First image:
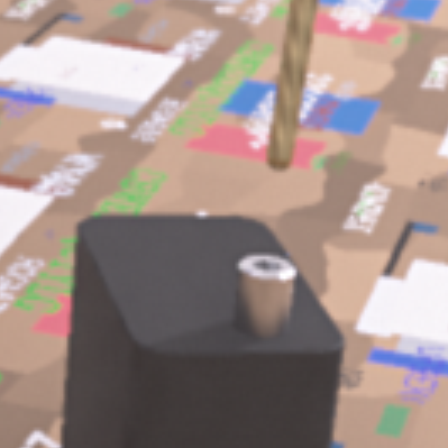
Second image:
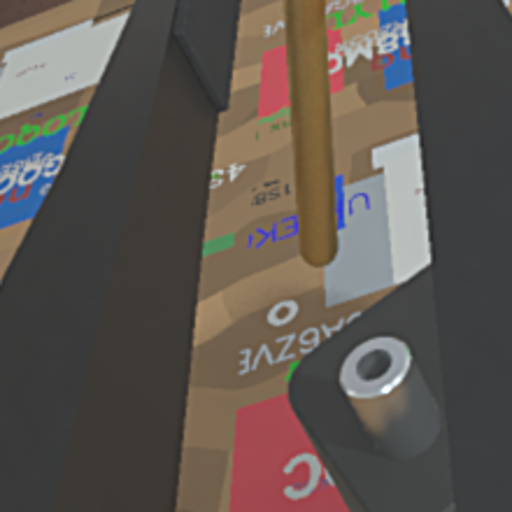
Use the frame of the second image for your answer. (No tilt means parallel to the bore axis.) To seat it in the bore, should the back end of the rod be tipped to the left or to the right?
left
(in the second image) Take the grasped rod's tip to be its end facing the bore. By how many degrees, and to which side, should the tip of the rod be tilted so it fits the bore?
19° to the right
